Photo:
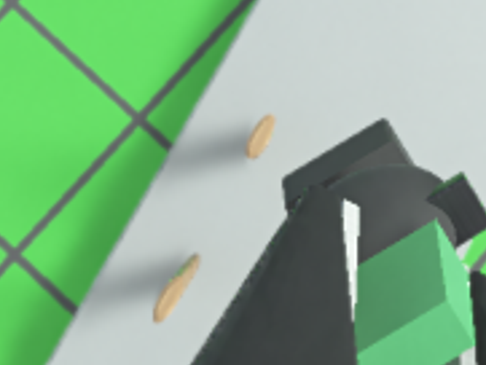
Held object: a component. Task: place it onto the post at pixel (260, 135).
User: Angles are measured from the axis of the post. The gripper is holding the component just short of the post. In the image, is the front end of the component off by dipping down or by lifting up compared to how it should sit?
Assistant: up
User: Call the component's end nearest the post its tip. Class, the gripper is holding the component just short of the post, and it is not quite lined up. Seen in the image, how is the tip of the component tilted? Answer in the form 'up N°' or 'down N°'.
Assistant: up 20°
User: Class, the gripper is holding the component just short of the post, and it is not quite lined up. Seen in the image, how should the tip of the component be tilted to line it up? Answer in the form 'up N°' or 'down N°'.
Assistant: down 20°
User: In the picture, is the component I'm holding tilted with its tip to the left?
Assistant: Yes
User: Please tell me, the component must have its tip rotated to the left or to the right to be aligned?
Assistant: To the right.
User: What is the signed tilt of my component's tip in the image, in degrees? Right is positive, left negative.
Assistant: -2°
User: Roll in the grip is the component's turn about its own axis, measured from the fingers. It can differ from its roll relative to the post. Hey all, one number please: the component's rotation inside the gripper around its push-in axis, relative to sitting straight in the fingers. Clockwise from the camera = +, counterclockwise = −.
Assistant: 29°
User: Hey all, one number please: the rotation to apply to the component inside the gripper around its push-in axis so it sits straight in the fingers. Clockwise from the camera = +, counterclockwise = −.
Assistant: -29°
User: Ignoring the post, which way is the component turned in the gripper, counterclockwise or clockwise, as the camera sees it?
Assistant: It's turned clockwise in the gripper.
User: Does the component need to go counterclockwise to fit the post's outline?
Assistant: Yes
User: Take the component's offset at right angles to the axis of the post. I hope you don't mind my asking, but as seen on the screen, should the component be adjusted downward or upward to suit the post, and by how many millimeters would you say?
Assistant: Upward, 6.3 mm
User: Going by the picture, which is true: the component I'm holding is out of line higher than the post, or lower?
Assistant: lower
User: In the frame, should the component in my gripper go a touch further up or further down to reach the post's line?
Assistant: up
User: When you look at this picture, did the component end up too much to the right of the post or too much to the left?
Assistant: right
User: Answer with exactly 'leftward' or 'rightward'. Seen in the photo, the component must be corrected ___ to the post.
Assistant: leftward
